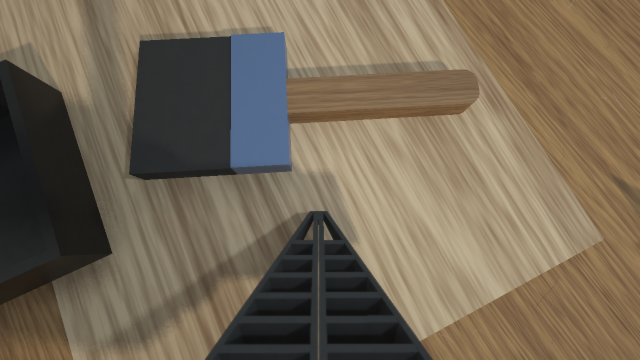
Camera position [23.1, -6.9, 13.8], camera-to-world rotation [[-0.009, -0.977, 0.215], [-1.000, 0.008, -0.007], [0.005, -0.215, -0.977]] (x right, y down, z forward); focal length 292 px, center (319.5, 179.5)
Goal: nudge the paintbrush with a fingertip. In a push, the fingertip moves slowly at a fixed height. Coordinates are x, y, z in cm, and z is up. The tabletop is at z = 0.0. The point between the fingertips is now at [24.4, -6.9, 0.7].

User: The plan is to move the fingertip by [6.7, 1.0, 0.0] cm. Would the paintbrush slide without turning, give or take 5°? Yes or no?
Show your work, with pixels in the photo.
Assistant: The push goes from [318, 214] to [296, 78].
In the photo, it goes mostly up.
The center of mass is at [267, 102].
The push's line passes right of the center of mass.
Pushing up, right of the center of mass, turns it counterclockwise.
Answer: No
